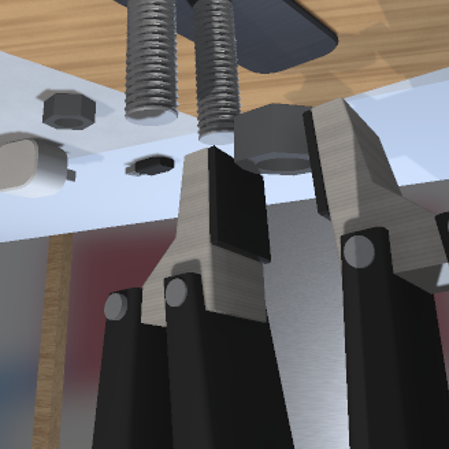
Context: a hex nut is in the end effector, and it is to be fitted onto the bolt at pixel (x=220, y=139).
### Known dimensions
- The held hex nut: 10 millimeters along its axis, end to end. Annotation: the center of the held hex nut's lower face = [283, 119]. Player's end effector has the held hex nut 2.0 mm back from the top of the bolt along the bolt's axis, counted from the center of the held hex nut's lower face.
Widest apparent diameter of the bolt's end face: 45 px
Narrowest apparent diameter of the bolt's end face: 13 px
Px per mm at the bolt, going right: 3.9
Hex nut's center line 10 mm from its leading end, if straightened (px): [288, 163]
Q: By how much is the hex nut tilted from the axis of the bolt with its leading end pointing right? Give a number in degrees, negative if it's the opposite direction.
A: +4
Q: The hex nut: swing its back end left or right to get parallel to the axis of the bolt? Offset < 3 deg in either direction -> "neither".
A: Right
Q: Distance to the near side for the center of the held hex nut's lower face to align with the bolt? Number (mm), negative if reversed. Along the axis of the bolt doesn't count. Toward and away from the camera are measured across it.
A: -17.8
